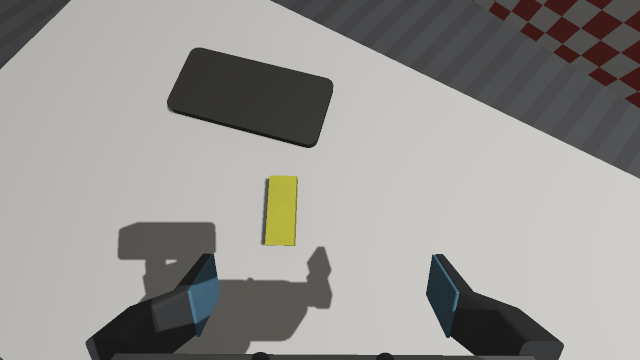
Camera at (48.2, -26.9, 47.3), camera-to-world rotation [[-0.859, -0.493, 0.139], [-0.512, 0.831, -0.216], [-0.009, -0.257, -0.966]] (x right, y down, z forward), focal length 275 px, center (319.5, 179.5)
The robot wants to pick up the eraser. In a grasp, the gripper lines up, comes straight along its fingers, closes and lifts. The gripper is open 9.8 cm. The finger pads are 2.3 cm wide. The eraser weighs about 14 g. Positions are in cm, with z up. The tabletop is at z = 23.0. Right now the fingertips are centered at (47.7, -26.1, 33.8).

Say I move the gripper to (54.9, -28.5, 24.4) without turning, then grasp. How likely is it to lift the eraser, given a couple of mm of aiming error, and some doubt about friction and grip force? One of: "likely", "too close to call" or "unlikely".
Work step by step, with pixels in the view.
Open fingertips: (207, 194) and (321, 194)
Their height above the table: 1.4 cm
Way in: clear.
The fingers overlap it by 0.7 cm from their tips.
Width at the pads: 2.4 cm
Once gripped, the pads press on it about 5° from head-on.
Weight: about 14 g
Center of mass: (282, 210)
The pads can hold that.
Answer: likely

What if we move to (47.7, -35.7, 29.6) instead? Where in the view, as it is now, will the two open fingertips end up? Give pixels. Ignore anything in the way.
(322, 144) and (465, 143)

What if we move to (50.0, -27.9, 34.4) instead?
(197, 213) and (405, 213)

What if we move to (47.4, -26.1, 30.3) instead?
(244, 273) and (411, 273)

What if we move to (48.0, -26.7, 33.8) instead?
(220, 259) and (429, 260)
